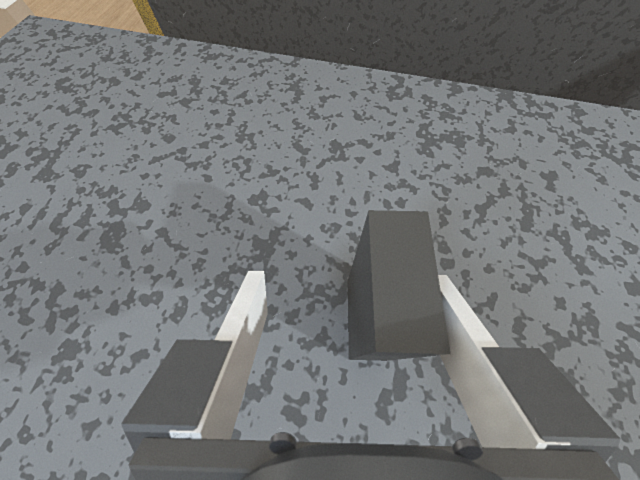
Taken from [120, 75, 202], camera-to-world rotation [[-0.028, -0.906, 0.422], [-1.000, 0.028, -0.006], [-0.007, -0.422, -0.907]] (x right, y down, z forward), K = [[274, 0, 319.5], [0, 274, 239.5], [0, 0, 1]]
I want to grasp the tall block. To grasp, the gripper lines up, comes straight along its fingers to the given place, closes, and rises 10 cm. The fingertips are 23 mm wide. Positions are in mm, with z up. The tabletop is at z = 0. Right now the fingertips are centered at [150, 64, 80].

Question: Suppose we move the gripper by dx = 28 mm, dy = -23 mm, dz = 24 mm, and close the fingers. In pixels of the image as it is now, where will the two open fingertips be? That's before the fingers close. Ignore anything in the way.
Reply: [314, 210] and [489, 213]

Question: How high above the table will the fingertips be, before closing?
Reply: 104 mm

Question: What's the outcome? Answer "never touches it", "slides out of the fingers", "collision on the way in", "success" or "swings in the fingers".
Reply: success

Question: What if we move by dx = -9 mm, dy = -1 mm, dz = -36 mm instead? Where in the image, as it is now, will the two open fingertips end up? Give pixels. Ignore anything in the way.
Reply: [279, 324] and [408, 327]

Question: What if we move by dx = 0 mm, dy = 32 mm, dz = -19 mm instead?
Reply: [209, 303] and [350, 306]
